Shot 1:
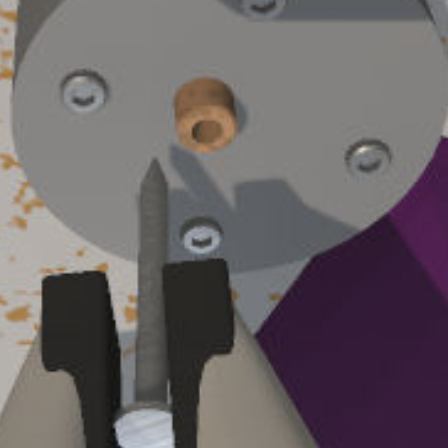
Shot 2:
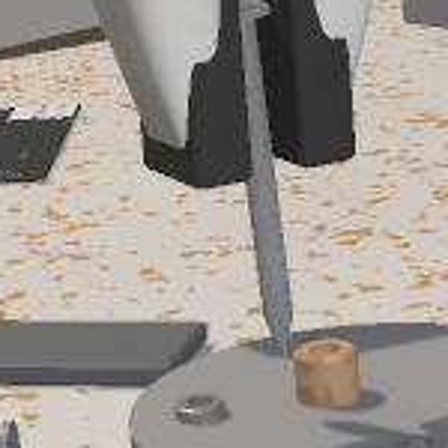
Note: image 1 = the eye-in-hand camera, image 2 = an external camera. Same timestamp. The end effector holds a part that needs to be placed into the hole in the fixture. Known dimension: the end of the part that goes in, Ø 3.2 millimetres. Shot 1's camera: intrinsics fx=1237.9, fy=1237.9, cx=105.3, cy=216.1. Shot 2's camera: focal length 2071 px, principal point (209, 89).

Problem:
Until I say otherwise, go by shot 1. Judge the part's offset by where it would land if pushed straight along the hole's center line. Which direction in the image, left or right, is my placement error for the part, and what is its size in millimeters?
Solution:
Left, 6.1 mm

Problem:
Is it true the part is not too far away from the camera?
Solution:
No

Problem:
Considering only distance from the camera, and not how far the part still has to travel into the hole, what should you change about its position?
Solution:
Move it closer to the camera

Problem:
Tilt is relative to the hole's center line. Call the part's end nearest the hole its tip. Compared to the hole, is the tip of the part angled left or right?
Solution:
Right.

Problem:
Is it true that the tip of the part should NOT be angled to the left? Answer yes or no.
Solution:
no

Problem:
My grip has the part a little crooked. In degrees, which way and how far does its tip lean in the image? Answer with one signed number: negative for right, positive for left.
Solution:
-3°
